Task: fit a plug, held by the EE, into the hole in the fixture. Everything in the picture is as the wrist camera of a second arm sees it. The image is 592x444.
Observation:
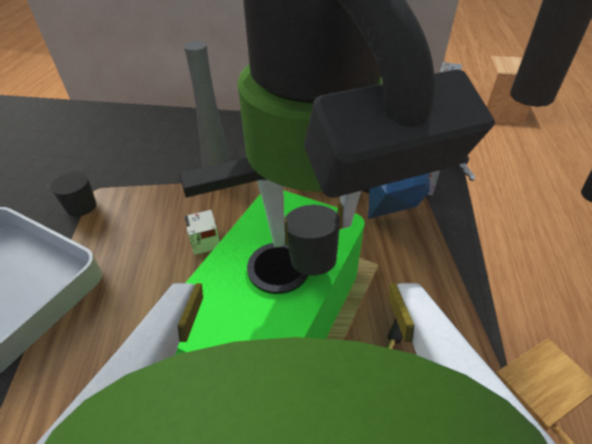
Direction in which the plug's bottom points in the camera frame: [0.07, 0.80, 0.60]
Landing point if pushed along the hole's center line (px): (313, 266)
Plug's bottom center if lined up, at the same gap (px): (277, 258)
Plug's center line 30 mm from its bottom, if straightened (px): (314, 225)
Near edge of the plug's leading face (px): (314, 275)
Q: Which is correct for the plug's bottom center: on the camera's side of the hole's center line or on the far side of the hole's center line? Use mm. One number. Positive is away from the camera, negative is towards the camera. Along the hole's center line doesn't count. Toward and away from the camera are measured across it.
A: -1.4
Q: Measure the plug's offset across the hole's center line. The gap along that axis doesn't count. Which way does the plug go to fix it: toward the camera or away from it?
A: Away from the camera, 1.4 mm.
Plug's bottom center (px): (314, 259)
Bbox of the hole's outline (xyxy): [253, 246, 303, 285]
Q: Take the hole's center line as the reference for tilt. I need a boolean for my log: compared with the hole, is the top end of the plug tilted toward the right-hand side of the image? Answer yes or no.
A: no
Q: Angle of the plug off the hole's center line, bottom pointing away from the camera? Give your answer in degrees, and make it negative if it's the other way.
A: -9
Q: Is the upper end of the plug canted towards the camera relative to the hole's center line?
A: No
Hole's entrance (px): (278, 265)
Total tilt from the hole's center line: 9°
